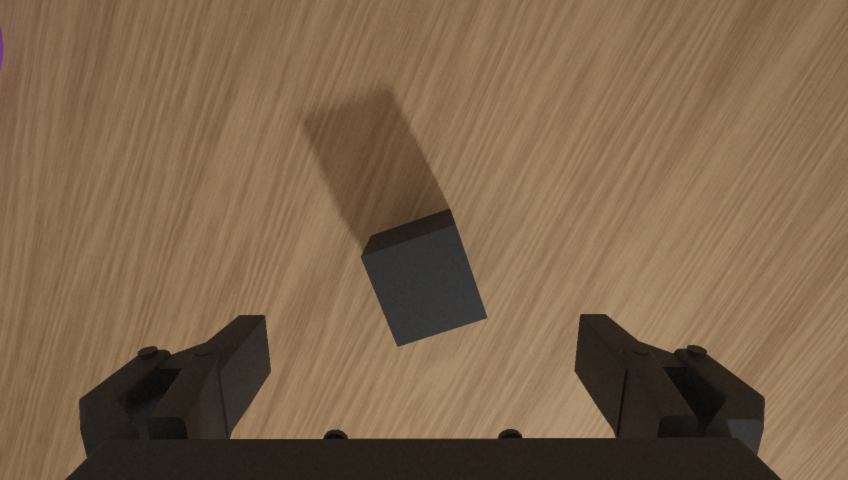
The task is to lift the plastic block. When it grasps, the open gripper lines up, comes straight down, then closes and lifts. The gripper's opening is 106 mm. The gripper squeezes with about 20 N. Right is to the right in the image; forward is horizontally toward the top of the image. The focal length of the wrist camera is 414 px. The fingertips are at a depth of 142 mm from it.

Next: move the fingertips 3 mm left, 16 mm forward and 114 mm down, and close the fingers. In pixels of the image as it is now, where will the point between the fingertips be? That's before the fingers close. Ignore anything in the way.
(417, 224)

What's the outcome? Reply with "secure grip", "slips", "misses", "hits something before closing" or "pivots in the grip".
secure grip
